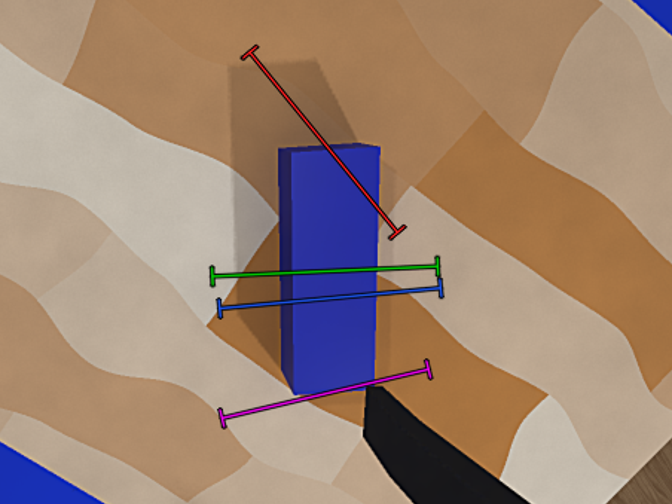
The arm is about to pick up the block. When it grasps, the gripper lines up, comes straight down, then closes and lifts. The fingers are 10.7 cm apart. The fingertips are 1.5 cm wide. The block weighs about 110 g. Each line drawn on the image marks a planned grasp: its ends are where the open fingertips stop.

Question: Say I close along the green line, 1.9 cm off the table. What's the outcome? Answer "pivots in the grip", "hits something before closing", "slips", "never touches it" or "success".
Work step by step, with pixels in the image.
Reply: Open fingertips: (212, 276) and (437, 266)
Way in: clear.
The fingers overlap it by 0.9 cm from their tips.
Width at the pads: 3.9 cm
Once gripped, the pads press on it head-on.
Weight: about 110 g
Center of mass: (326, 269), 0.1 cm horizontally from the middle of where it's gripped
The pads can hold that.
Answer: success
